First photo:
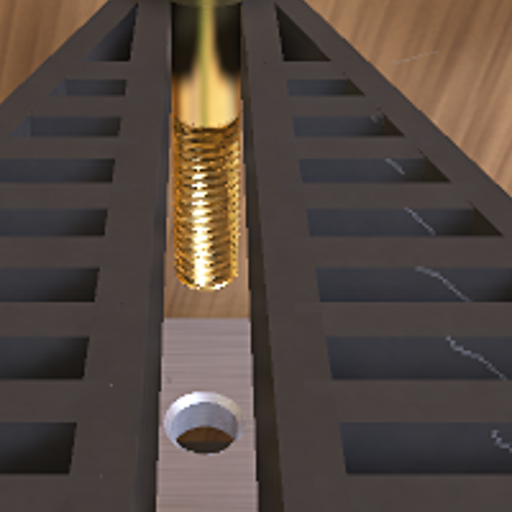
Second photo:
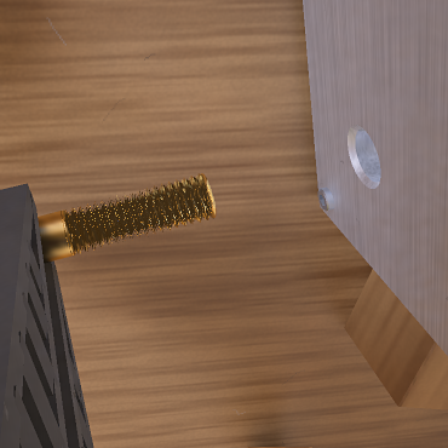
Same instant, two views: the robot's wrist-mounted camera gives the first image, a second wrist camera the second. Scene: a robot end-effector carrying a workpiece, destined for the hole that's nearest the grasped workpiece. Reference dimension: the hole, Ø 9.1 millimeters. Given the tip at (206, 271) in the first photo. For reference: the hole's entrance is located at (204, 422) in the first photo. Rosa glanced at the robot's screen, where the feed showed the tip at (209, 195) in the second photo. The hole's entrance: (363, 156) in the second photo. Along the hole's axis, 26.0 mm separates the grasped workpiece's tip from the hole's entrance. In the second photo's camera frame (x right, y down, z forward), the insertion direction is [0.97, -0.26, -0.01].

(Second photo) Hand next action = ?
It's lined up and straight, so slide it straight in.

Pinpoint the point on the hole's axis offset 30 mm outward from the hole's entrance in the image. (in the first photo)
(204, 248)

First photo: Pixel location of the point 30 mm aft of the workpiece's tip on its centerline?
(206, 64)

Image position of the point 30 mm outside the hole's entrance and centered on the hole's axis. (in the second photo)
(186, 203)

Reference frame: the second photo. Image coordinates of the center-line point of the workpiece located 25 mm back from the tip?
(63, 234)

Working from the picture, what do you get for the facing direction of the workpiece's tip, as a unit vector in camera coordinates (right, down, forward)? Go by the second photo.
[0.97, -0.26, -0.01]

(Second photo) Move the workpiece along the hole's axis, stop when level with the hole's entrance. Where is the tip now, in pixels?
(361, 154)

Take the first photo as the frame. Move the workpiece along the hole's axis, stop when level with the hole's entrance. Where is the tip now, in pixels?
(206, 419)
